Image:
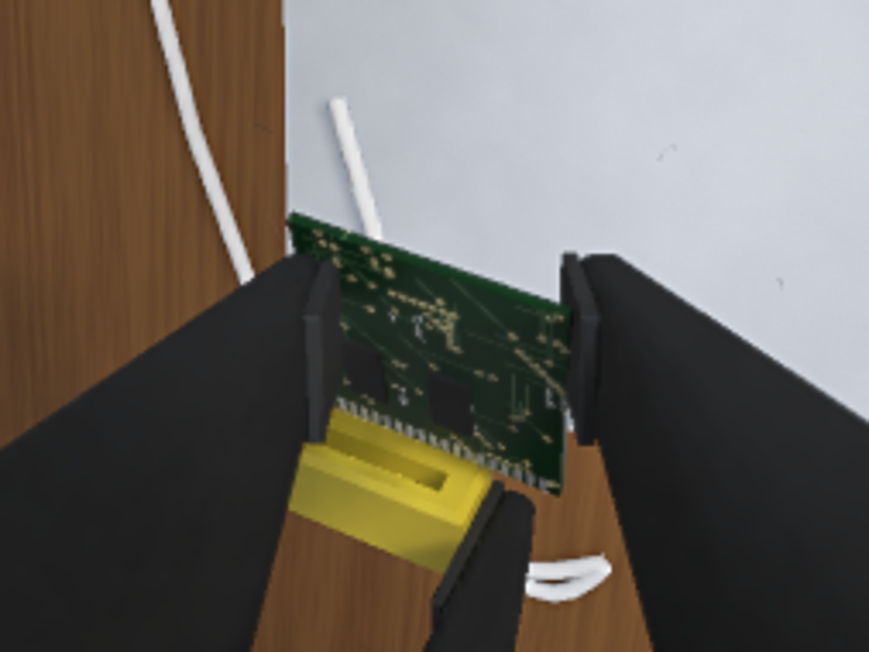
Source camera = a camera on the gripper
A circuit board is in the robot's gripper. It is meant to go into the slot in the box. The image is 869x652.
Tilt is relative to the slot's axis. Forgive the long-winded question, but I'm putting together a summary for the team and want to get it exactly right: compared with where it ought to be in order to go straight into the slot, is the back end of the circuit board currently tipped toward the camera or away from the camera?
Toward
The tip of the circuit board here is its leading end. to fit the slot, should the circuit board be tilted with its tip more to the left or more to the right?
left
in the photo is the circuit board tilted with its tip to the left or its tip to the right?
right
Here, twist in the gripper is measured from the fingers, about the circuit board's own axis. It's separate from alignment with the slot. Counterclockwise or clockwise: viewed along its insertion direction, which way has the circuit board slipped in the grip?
It has slipped clockwise in the grip.
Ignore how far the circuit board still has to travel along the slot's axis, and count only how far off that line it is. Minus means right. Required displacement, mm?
18 mm
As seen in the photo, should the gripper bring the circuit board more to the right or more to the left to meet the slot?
It should bring it more to the left.
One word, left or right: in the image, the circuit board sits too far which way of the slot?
right
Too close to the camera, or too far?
Too close.
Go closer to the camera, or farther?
Farther.
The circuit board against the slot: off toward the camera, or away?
toward the camera
